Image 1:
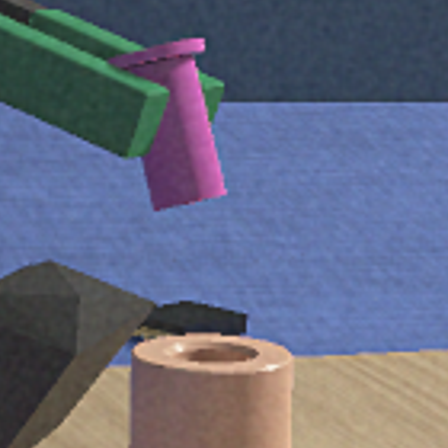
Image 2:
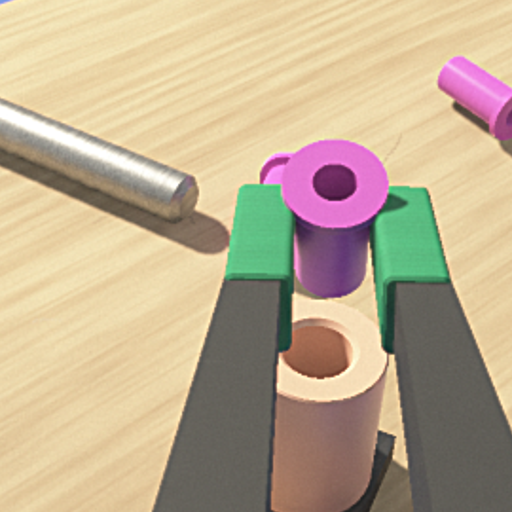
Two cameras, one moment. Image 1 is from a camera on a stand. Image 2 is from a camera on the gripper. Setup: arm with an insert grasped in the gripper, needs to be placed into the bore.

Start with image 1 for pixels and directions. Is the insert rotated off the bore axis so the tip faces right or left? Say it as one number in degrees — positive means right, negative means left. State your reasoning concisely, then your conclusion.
Tip at (189, 203)
20 mm back along its center line: (160, 80)
If it were straight, that would be at (192, 78)
The difference has a component of 31.8 px left
At about 6.26 px/mm, that's 31.8 / 6.26 = 5.1 mm
Its back end leans asin(5.1 / 20) = 15° that way, so its tip points right
Answer: 15

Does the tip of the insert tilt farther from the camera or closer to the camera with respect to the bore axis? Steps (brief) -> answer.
If it were straight, the insert would be seen about 80° from end-on
It's seen about 91° from end-on
Its back end leans 91 - 80 = 11° farther from the camera, so its tip points closer to the camera
Answer: closer

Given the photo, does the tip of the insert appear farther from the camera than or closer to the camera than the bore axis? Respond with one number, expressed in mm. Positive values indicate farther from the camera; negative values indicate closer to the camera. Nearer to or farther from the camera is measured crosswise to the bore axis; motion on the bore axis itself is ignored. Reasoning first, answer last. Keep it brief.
Image 1: tip at (189, 203), bore at (211, 352)
Image 2: tip at (330, 266), bore at (318, 347)
Let g be the gap along the axis, d the offset away from image 1's camera, and s the offset to the right in image 1
s ≈ -4.0 mm
In image 1 it looks 23.3 mm out along the axis: 0.97 g + 0.22 d = 23.3
In image 2 it looks 0.6 mm across the axis (right is positive): -0.87 d - 0.49 s = 0.6
Solving: g = 23.7 mm, d = 1.6 mm
Answer: 1.6

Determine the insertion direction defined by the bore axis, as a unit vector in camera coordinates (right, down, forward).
[-0.02, 1.00, 0.05]

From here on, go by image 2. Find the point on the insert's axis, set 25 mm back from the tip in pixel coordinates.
(334, 182)

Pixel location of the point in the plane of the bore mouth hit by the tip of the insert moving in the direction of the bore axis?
(319, 365)

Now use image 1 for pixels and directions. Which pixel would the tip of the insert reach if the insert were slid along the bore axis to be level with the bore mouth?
(186, 349)
